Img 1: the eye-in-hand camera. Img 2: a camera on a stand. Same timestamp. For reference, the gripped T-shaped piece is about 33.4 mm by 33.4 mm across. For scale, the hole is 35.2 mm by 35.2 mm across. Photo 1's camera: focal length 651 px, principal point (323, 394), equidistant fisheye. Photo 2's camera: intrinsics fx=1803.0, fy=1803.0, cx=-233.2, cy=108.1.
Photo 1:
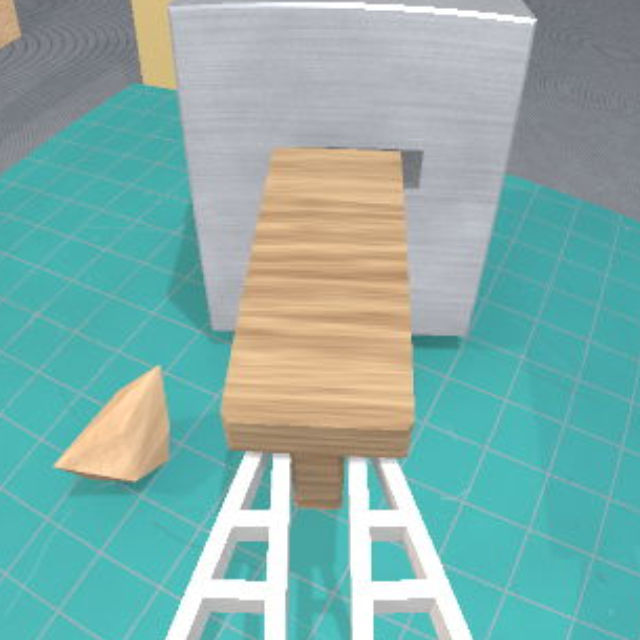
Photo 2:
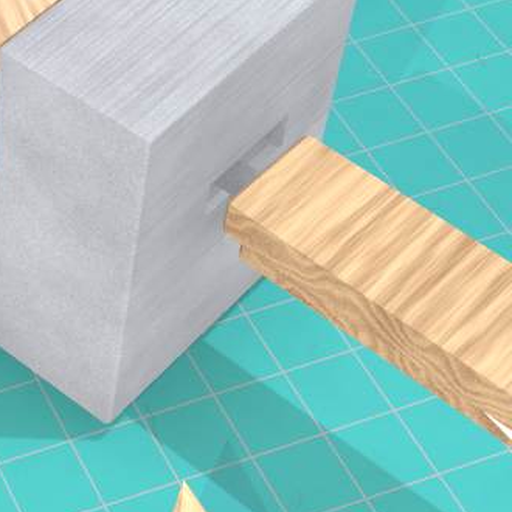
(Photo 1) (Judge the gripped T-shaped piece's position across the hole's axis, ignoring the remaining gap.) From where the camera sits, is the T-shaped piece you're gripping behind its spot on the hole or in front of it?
In front

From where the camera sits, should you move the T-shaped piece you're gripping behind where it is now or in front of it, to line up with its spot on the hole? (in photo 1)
Behind

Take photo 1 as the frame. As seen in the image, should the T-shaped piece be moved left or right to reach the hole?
Right

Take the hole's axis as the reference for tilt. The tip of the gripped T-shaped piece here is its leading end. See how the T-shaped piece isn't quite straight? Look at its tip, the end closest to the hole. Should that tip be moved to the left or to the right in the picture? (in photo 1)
Left
